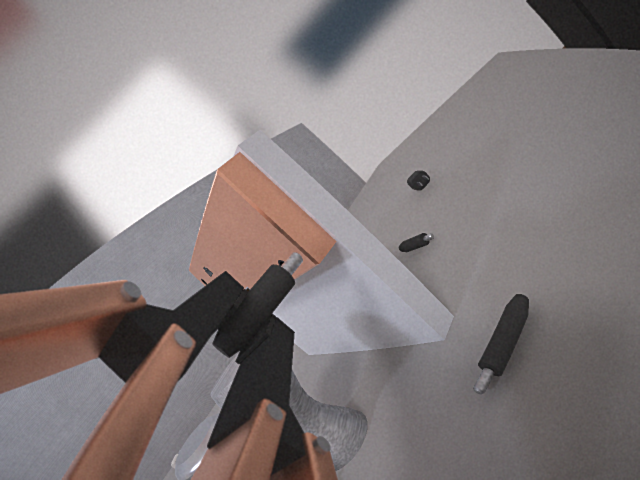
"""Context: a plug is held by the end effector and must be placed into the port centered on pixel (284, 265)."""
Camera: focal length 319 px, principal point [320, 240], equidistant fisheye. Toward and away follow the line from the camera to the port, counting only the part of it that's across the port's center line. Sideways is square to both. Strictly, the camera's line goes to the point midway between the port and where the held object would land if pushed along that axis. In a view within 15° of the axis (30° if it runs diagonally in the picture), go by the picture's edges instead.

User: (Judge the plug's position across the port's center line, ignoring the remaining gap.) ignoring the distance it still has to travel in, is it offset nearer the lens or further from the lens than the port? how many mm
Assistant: nearer the lens, 37.6 mm
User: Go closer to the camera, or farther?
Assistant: Farther.
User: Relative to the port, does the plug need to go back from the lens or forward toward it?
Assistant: Back from the lens, 37.6 mm.
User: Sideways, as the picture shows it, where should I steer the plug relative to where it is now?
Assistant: Further left
